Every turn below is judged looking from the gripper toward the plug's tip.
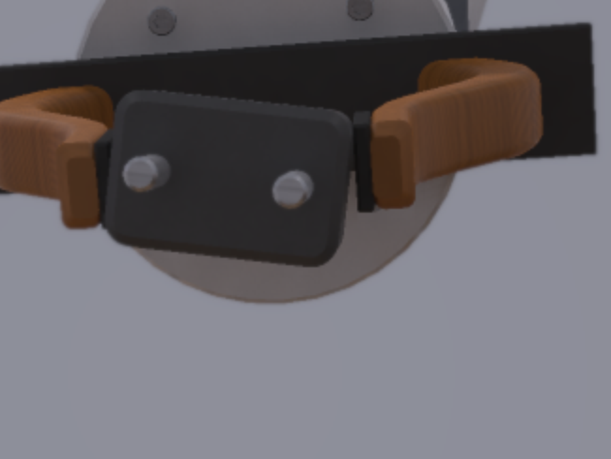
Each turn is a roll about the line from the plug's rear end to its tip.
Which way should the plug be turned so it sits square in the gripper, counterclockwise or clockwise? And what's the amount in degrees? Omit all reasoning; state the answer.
10° clockwise
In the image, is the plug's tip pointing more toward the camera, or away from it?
toward
